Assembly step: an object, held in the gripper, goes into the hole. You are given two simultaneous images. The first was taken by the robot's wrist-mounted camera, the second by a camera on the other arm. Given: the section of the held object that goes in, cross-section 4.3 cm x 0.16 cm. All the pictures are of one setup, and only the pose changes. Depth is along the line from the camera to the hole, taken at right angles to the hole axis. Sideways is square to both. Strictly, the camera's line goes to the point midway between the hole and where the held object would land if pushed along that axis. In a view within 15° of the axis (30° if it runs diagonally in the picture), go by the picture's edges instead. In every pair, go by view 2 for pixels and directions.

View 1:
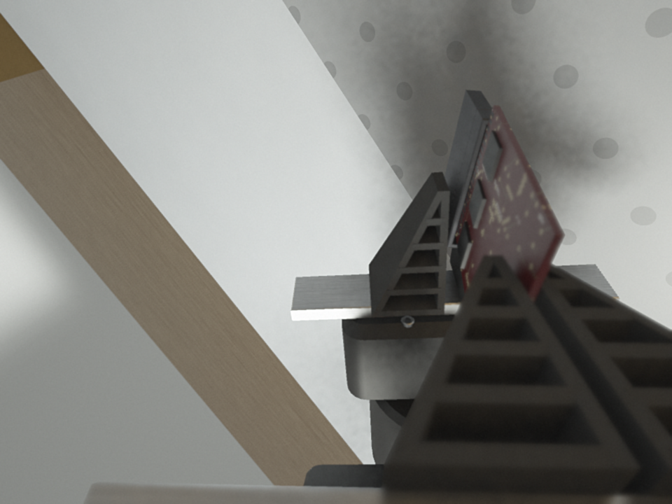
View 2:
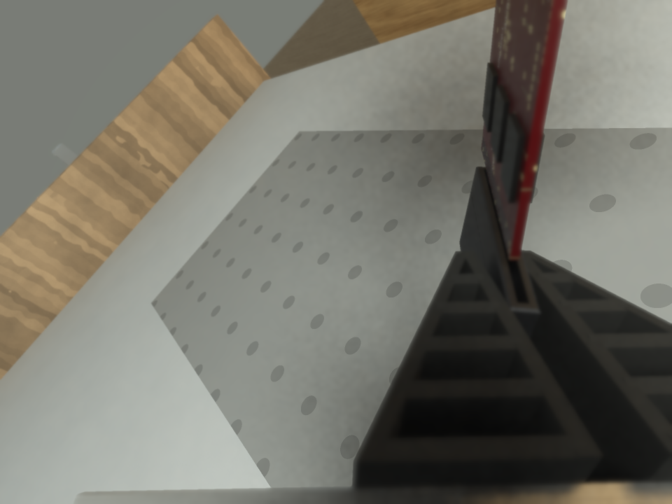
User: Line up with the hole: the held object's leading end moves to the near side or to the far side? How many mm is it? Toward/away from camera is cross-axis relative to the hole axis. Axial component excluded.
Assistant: near side, 6.0 mm
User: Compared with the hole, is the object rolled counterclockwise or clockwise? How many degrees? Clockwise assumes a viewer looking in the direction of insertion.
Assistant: clockwise, 0.9 deg
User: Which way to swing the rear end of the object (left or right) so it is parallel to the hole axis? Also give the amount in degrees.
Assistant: right, 6.3 deg
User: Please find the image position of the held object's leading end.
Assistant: [496, 195]
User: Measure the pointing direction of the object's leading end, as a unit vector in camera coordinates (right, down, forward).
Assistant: [0.10, 0.79, 0.61]

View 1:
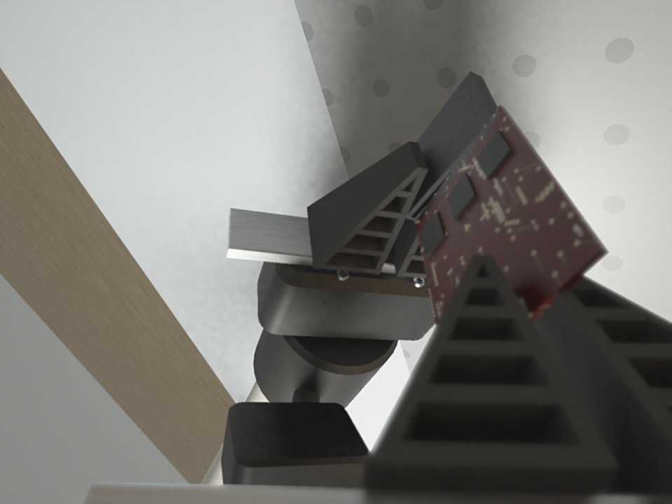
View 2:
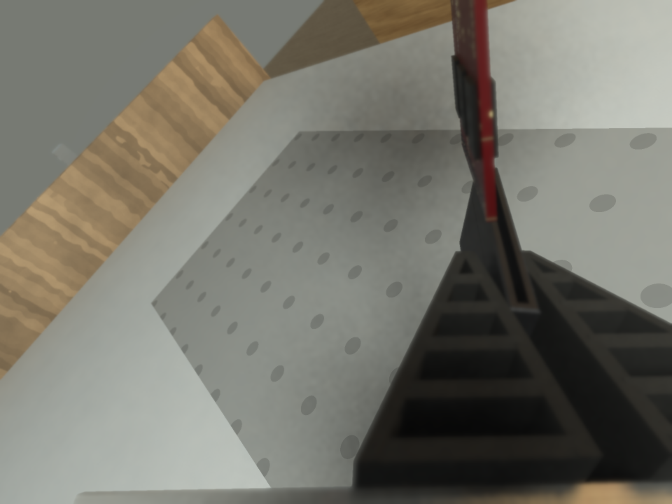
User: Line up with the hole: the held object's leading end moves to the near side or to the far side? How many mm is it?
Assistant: near side, 5.7 mm
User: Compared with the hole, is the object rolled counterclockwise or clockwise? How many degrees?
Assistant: clockwise, 0.3 deg
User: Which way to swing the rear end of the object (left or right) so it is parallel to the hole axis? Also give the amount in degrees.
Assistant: right, 15.4 deg
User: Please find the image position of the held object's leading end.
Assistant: [475, 176]
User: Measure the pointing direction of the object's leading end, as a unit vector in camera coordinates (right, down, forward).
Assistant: [0.20, 0.86, 0.46]

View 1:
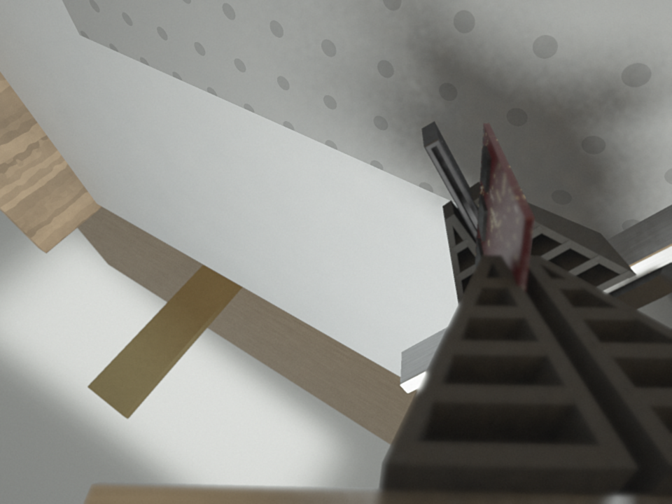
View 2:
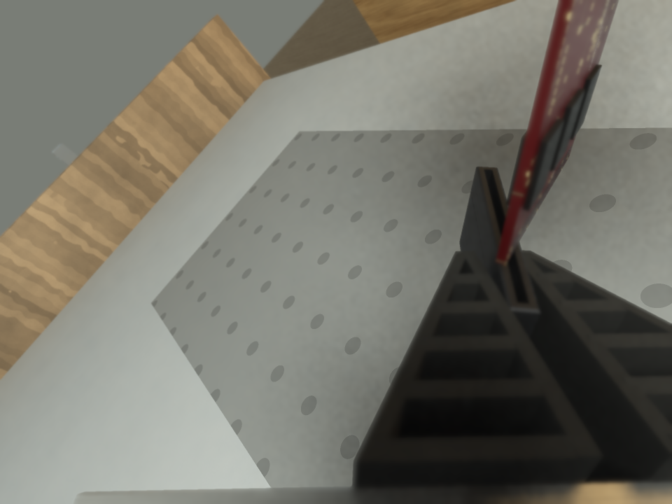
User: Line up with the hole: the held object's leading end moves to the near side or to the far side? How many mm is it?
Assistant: near side, 4.4 mm
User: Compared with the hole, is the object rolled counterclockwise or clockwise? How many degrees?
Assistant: clockwise, 27.6 deg
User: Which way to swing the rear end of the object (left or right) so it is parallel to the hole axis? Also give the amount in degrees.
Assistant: right, 2.4 deg
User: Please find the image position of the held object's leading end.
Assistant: [537, 202]
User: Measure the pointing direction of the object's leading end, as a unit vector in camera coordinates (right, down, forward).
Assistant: [0.04, 0.77, 0.64]

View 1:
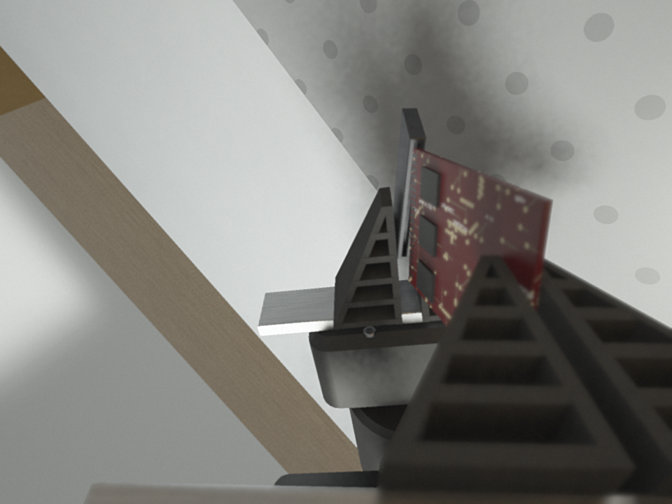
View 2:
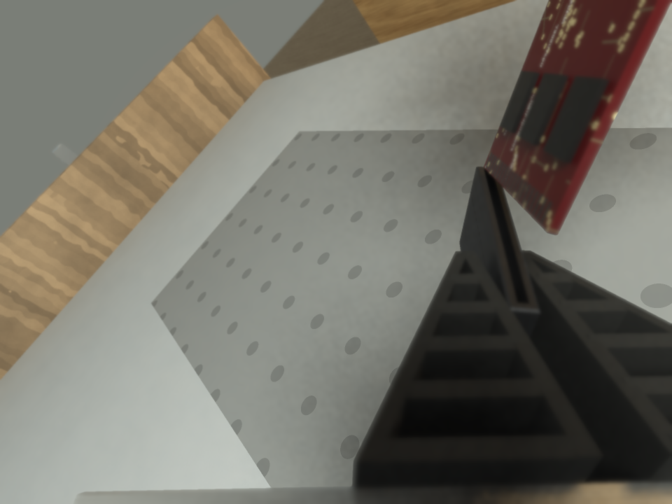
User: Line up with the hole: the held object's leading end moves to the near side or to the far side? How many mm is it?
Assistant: 0.0 mm
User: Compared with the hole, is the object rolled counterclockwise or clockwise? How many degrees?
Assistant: 0.0 deg
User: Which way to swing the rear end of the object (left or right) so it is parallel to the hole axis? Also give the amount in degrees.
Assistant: left, 6.4 deg
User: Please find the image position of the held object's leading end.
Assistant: [511, 193]
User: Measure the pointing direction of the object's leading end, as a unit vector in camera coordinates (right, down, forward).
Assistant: [-0.24, 0.88, 0.40]

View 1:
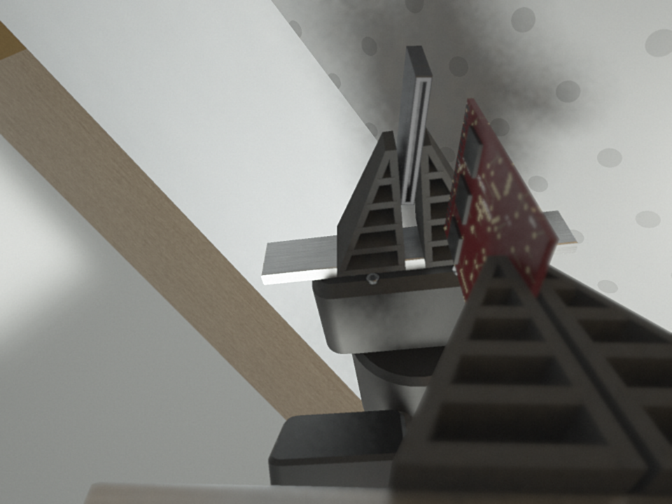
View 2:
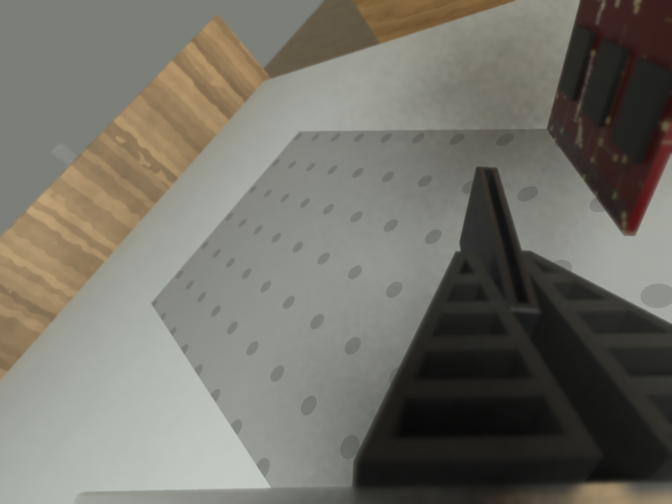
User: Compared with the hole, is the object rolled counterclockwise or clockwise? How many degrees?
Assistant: clockwise, 0.2 deg
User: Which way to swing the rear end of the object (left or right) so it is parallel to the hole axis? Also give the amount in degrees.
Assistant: right, 3.1 deg
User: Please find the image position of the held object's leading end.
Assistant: [581, 172]
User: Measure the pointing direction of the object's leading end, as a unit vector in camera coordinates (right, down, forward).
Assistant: [0.01, 0.82, 0.57]
